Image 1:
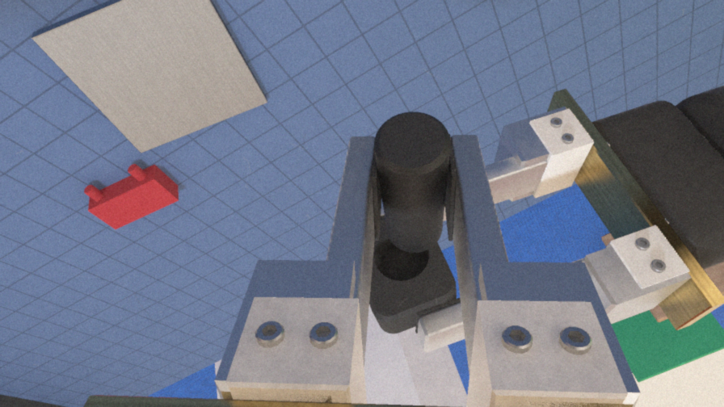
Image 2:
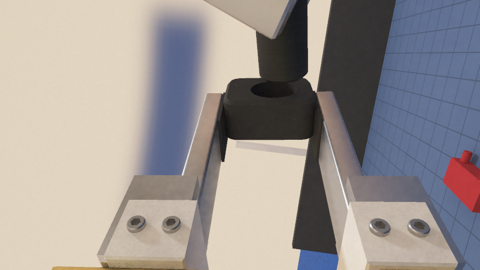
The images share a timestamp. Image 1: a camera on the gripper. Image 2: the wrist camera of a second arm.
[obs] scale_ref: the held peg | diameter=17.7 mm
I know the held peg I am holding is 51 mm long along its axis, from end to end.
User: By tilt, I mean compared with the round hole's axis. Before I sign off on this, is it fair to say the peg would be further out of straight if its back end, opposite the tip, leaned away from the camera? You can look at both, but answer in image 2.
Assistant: No
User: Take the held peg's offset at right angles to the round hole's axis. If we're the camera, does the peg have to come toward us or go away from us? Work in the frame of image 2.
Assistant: away from us
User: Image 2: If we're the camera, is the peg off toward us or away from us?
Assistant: toward us
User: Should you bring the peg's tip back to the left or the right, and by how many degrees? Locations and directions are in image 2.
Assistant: The left, 4°
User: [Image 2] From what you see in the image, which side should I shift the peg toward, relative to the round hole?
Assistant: The left
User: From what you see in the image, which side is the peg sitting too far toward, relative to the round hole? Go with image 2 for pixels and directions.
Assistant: The right
